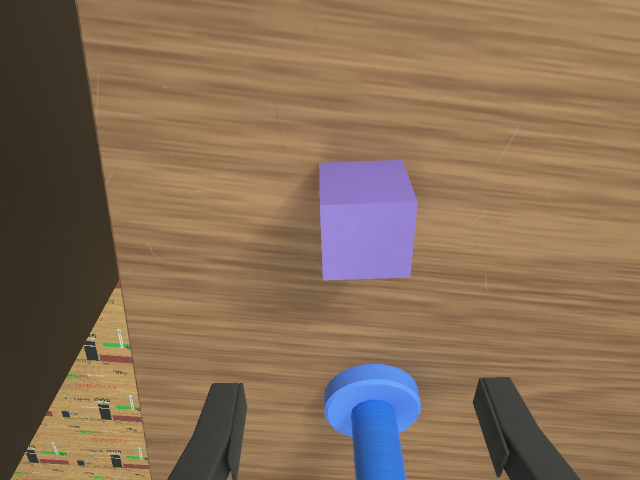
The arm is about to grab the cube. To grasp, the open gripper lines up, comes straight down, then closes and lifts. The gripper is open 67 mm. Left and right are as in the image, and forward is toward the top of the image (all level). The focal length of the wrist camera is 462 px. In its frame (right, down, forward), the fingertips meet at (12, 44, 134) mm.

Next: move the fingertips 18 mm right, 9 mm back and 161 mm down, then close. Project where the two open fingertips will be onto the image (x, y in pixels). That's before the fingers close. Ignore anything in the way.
(312, 173) and (425, 170)

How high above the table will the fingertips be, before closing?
33 mm

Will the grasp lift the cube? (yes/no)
no
